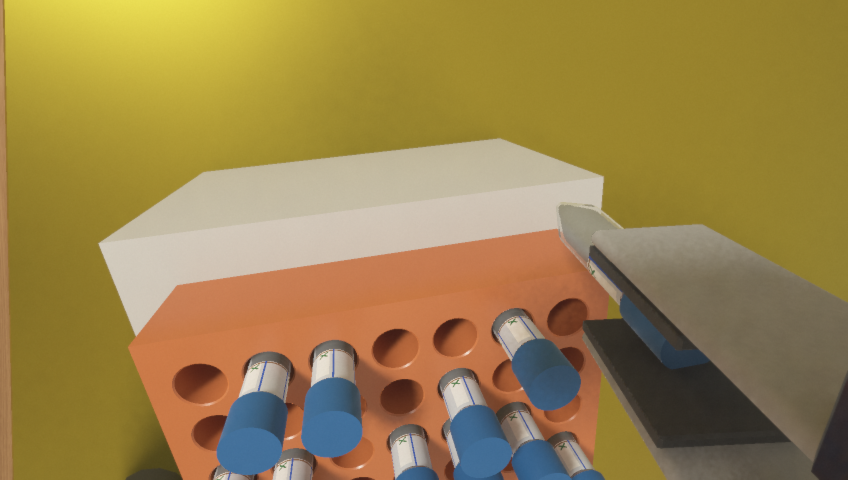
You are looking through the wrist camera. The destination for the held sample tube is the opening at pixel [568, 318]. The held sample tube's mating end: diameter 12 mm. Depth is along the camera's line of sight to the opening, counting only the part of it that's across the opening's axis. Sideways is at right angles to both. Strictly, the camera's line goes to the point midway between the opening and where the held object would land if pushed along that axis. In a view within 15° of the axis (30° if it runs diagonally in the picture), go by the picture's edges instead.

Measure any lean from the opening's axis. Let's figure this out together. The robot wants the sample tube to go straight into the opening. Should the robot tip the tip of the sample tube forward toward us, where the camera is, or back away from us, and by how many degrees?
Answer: Back away from us, 7 degrees.

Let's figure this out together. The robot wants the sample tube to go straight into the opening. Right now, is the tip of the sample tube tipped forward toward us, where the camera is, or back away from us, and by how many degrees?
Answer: Forward toward us, 7 degrees.

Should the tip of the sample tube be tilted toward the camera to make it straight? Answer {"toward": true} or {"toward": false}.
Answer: {"toward": false}

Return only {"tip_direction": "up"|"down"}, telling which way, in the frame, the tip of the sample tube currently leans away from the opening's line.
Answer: {"tip_direction": "up"}

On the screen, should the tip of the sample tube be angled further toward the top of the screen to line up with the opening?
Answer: No

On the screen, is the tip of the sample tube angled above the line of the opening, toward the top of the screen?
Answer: Yes

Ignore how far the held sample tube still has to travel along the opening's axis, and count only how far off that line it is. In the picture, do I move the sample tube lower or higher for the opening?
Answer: Move it lower in the picture.

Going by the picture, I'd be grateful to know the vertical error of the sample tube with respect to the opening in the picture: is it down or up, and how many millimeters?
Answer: Up, 23.7 mm

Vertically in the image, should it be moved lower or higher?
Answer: Lower

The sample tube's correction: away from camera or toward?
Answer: Away from the camera.

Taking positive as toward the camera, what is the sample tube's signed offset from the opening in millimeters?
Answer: +35.0 mm

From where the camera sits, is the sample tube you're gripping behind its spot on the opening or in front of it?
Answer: In front
